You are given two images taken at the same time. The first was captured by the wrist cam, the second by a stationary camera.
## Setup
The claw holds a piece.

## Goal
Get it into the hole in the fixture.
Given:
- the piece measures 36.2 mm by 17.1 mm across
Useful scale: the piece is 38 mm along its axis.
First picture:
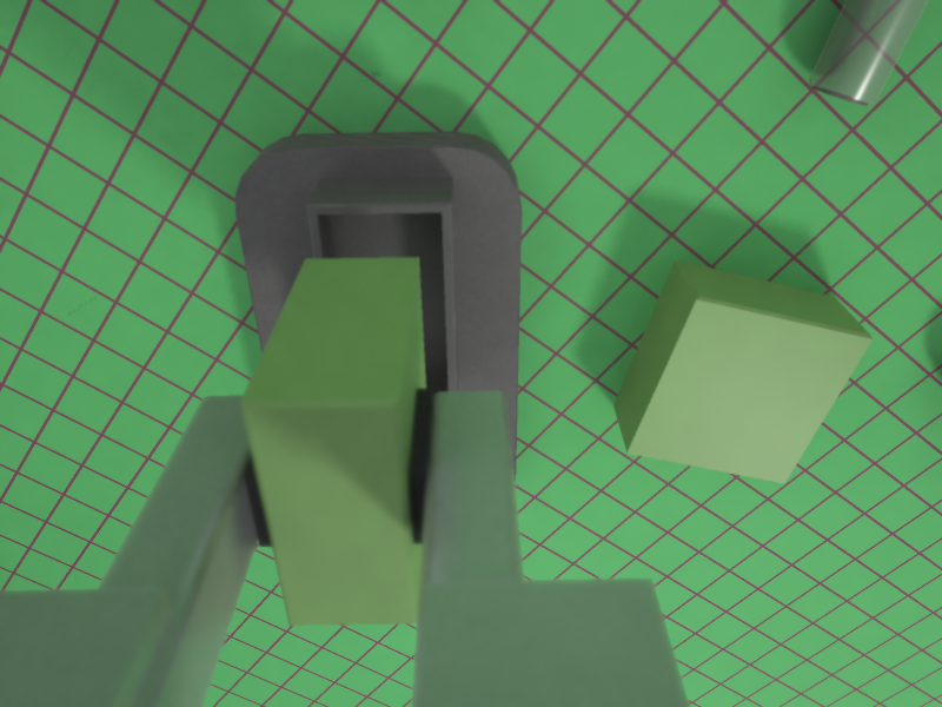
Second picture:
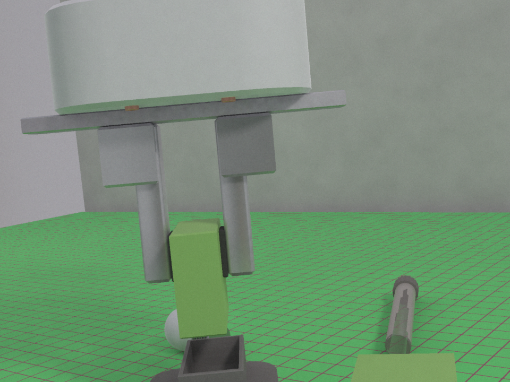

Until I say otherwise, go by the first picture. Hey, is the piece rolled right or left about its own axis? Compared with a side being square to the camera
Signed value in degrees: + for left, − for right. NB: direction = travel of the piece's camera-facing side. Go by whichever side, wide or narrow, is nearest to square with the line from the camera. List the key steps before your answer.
Across its leading end, its midline runs from [324, 358] to [421, 357]
Square to the camera, that would run from [324, 348] to [420, 367]
So it's rolled about 15° left
So: 15

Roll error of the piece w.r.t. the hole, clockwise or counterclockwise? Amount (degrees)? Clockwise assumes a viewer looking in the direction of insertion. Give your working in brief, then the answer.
Across its leading end, its midline runs from [324, 358] to [421, 357]
Matched to the hole, that would run from [324, 358] to [421, 357]
So it's rolled about 0°
So: 0°

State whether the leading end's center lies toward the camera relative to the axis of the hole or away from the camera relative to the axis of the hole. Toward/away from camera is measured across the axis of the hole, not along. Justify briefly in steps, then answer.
The first picture: leading end at [372, 358], hole at [388, 319]
The second picture: leading end at [206, 323], hole at [213, 353]
Let g be the gap along the axis, d the offset away from the first picture's camera, and s the offset to the right in the first picture
s ≈ -1.3 mm
In the first picture it looks 6.7 mm out along the axis: 0.49 g + 0.87 d + 0.01 s = 6.7
In the second picture it looks 11.7 mm out along the axis: 0.95 g - 0.29 d - 0.1 s = 11.7
Solving: g = 12.4 mm, d = 0.7 mm
So: away
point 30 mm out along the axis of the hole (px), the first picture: [369, 420]
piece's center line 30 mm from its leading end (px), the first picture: [347, 480]
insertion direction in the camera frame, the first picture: [0.00, -0.52, 0.85]
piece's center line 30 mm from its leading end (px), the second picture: [198, 247]
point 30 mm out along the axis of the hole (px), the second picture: [205, 278]
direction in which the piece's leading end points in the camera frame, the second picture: [0.09, 0.99, 0.10]
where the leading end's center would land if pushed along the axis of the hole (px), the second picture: [209, 354]
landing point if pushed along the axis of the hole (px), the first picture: [380, 321]
